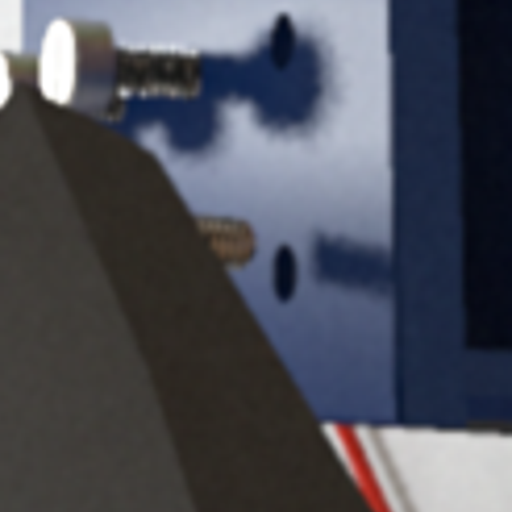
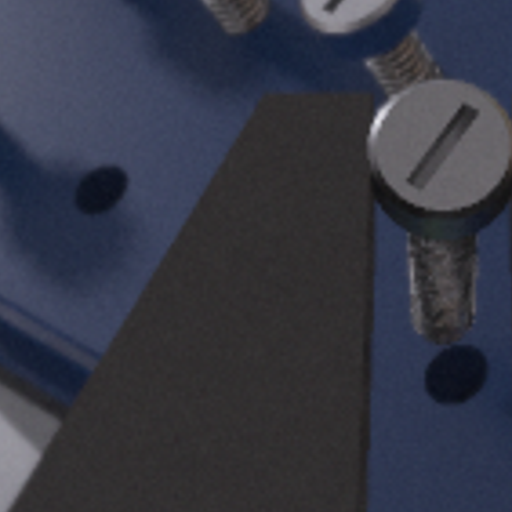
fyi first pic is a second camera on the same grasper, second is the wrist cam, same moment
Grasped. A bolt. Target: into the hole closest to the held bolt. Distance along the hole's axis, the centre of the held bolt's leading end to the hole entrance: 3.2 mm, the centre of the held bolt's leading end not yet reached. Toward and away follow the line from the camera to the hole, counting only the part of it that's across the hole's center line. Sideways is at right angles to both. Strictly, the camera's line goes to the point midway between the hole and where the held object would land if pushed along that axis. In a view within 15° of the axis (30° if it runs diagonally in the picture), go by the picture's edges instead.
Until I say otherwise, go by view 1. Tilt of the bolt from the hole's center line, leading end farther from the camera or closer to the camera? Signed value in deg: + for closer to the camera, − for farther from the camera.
-26
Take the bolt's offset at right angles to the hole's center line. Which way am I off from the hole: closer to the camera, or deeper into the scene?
Deeper into the scene.
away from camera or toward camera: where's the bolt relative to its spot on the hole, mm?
away from camera, 1.3 mm
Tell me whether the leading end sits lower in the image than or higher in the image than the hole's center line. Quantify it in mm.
higher, 2.0 mm
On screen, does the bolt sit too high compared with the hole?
Yes
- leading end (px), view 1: (237, 244)
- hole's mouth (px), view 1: (284, 273)
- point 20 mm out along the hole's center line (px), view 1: (20, 266)
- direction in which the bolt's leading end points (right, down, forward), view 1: [0.73, 0.10, 0.68]
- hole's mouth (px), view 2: (456, 374)
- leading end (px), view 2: (443, 315)
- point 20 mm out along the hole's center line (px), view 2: (331, 202)
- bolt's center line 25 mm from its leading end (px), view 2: (443, 179)
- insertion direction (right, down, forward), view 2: [0.35, 0.60, 0.72]
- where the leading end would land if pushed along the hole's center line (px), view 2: (460, 340)
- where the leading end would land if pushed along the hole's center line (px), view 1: (277, 245)
